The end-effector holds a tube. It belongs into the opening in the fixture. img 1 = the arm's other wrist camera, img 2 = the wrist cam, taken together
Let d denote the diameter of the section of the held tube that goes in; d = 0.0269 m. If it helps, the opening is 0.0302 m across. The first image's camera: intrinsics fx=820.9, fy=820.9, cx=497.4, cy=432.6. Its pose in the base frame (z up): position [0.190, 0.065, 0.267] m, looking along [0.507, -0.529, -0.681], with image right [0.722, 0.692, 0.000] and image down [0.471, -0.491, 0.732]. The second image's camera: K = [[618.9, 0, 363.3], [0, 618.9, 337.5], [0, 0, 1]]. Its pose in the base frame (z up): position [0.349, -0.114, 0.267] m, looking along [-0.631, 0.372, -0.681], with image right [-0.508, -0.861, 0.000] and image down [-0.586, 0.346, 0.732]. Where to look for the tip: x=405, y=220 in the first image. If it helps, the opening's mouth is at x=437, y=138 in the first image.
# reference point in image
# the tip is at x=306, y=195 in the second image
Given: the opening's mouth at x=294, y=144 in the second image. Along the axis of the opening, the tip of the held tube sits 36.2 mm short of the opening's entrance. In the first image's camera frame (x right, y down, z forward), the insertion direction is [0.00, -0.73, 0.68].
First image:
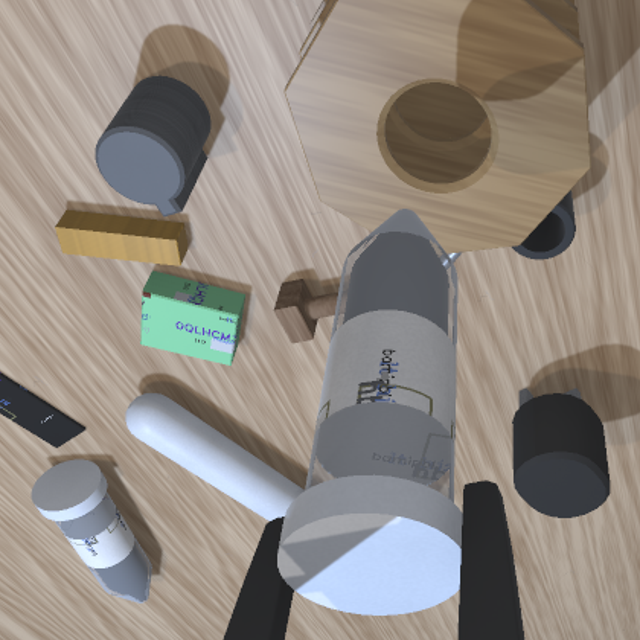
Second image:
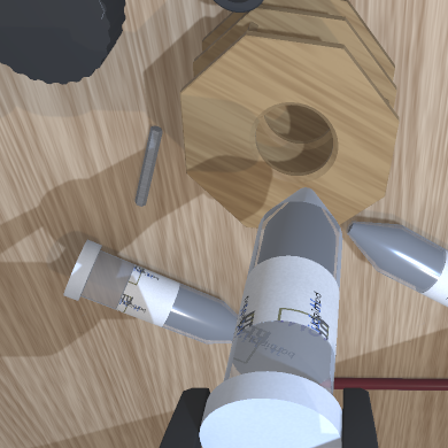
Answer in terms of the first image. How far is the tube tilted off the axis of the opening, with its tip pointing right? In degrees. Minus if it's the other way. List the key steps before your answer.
Tip at x=405, y=220
50 mm back along its center line: x=393, y=356
If it were straight, that would be at x=387, y=351
The difference has a component of 5.9 px right
At about 4.75 px/mm, that's 5.9 / 4.75 = 1.2 mm
Its back end leans asin(1.2 / 50) = 1° that way, so its tip points left
Answer: -1
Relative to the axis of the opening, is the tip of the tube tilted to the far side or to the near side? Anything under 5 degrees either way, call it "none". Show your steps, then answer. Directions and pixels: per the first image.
If it were straight, the tube would be seen about 33° from end-on
It's seen about 34° from end-on
Its back end leans 34 - 33 = 1° to the far side, so its tip points to the near side
Answer: none
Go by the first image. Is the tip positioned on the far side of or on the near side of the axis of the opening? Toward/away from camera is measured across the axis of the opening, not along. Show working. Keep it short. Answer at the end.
The first image: tip at x=405, y=220, opening at x=437, y=138
The second image: tip at x=306, y=195, opening at x=294, y=144
Let g be the gap along the axis, d the offset away from the first image's camera, and s the offset to the right in the first image
s ≈ -5.9 mm
In the first image it looks 20.4 mm out along the axis: 0.46 g + 0.89 d + 0.02 s = 20.4
In the second image it looks 15.9 mm out along the axis: 0.5 g - 0.84 d - 0.2 s = 15.9
Solving: g = 36.5 mm, d = 4.2 mm
Answer: Far side
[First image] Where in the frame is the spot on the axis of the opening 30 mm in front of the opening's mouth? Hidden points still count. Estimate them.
x=432, y=196
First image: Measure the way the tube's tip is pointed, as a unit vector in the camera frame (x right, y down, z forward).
[-0.02, -0.75, 0.66]
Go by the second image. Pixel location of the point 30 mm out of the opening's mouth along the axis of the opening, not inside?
x=287, y=188
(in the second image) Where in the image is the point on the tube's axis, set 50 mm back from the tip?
x=292, y=291
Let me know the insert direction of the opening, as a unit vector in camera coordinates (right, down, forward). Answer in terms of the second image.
[0.00, -0.73, 0.68]
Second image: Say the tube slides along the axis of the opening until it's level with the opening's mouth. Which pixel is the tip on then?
x=312, y=141
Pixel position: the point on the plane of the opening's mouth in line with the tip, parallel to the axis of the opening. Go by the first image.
x=415, y=149
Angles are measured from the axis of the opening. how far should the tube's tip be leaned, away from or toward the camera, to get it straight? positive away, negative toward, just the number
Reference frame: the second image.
-2°
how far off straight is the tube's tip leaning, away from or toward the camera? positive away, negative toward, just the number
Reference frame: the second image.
+2°
